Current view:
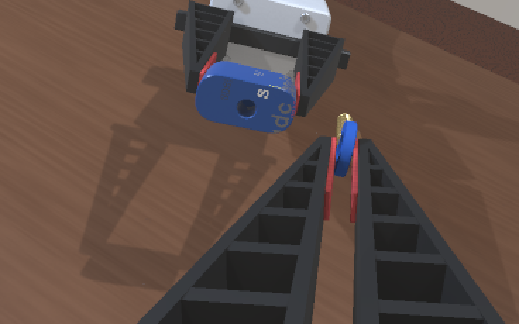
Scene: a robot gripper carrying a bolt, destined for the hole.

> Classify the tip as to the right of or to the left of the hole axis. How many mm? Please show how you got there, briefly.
Tip at (345, 120), hole at (246, 109)
Gap along the axis ≈ 11.3 mm
Pushed straight in, it lands at (342, 107)
Its miss has a component of 95.4 px right
Scale that way ≈ 3.08 px/mm
Offset = 95.4 / 3.08 = 31.0 mm
Answer: Right, 31.0 mm

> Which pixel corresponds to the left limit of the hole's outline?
(236, 108)

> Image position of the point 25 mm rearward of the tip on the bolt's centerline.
(344, 156)

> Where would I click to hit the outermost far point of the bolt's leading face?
(344, 127)

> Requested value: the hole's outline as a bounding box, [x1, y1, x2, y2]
[236, 100, 255, 117]

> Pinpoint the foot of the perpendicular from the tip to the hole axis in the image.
(242, 122)

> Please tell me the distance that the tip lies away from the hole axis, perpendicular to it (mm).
31.0 mm
